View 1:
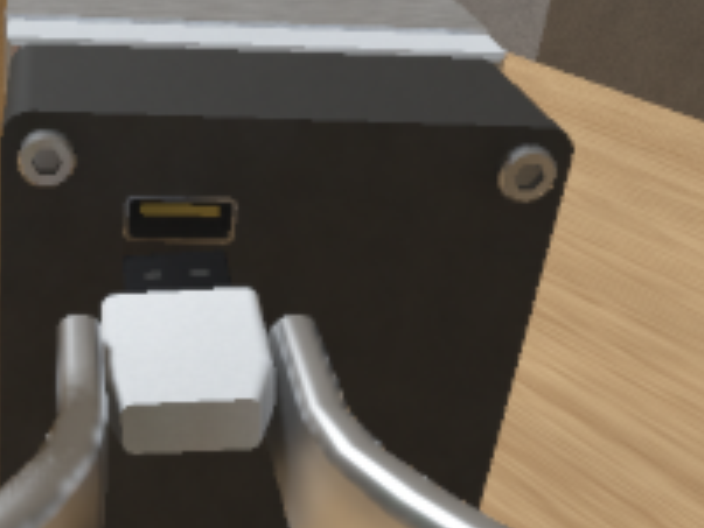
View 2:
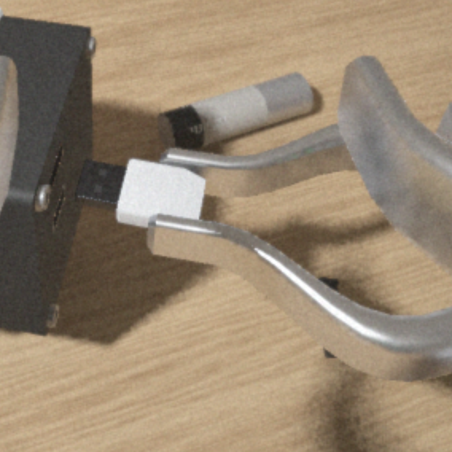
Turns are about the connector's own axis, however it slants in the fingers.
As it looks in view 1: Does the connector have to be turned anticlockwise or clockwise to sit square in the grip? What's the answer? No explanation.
Clockwise
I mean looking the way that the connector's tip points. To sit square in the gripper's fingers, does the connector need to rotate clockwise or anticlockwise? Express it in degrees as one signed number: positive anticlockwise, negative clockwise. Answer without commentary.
-5
